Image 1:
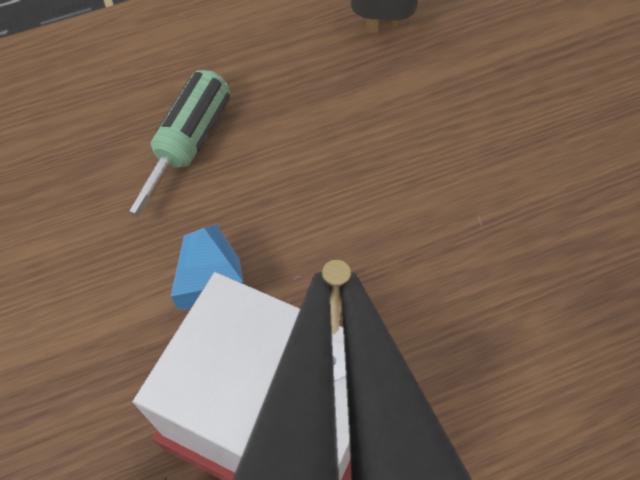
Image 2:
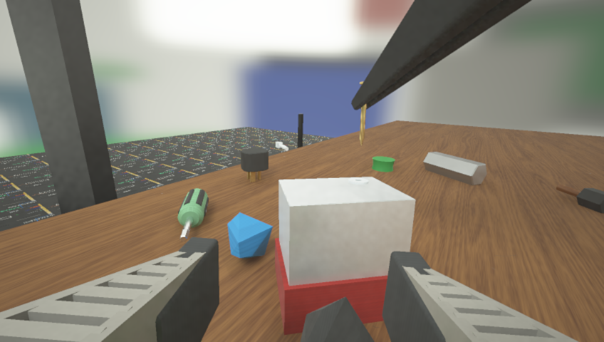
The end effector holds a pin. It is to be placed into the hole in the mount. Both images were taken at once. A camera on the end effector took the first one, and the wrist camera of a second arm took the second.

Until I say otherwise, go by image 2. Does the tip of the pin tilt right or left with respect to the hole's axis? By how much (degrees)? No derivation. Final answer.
0.0 degrees

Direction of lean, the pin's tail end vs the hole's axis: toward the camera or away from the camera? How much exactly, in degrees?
0.0 degrees
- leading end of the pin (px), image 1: (333, 334)
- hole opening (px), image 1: (330, 360)
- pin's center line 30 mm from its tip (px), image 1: (336, 282)
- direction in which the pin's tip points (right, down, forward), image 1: [0.00, 0.52, 0.86]
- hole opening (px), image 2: (358, 180)
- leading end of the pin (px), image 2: (361, 145)
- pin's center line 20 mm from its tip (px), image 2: (363, 109)
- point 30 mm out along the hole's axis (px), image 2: (361, 129)
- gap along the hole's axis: 20.7 mm
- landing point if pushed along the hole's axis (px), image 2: (359, 180)
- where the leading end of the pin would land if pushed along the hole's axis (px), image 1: (332, 361)
